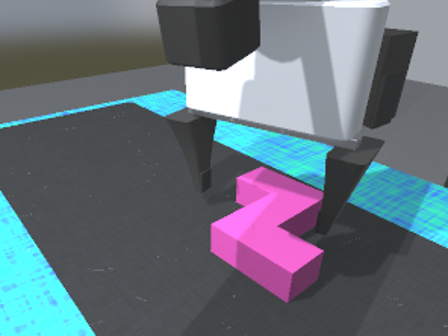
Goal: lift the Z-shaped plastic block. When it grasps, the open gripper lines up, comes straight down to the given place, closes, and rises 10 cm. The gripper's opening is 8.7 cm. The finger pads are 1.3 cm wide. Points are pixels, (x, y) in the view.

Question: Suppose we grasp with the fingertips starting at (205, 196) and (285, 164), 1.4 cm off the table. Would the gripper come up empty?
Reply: No
